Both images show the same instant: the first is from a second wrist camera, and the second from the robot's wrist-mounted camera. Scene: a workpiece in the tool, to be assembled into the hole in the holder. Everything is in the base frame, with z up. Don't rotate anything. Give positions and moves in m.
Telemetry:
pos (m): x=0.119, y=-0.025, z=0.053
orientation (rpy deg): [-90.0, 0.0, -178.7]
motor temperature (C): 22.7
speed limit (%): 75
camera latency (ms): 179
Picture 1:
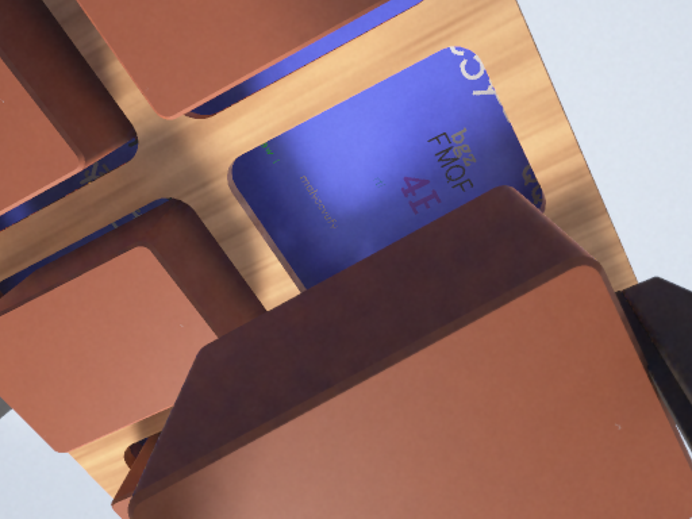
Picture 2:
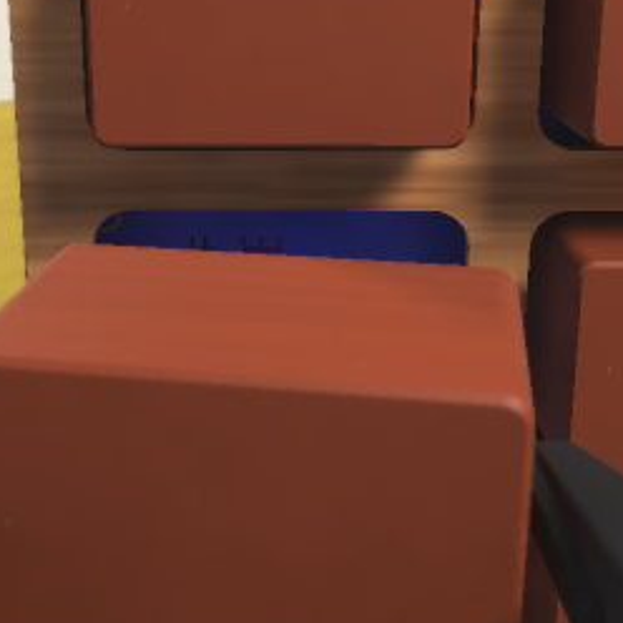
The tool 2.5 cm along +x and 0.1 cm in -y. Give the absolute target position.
x=0.144, y=-0.026, z=0.053
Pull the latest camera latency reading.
179 ms
